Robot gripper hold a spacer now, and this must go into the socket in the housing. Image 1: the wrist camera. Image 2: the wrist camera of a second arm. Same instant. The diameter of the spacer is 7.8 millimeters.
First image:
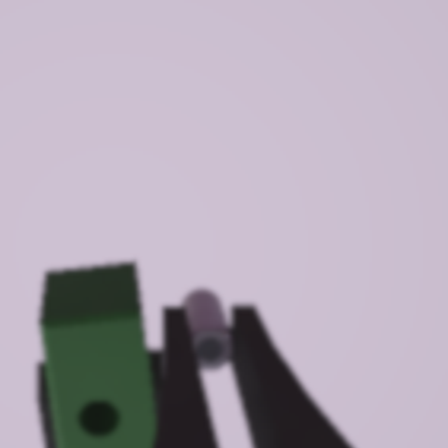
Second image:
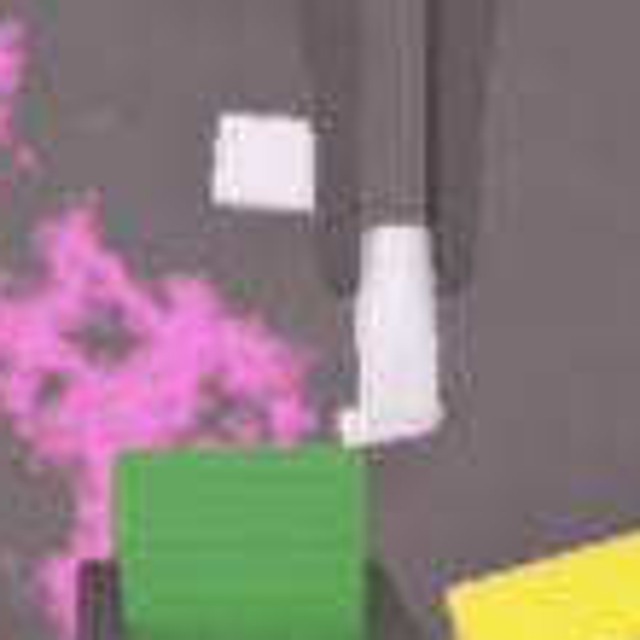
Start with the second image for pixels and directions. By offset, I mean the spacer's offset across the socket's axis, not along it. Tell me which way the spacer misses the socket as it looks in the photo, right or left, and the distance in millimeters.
Right, 17.6 millimeters
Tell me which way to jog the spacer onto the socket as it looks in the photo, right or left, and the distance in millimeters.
Left, 17.6 millimeters
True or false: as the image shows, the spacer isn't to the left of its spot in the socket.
True
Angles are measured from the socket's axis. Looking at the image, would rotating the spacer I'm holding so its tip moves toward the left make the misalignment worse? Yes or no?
No
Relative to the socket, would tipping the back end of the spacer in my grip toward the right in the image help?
Yes
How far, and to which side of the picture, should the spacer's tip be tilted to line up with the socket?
2° to the left
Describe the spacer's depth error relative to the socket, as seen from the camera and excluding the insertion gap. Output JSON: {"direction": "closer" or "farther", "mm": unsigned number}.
{"direction": "farther", "mm": 25.2}
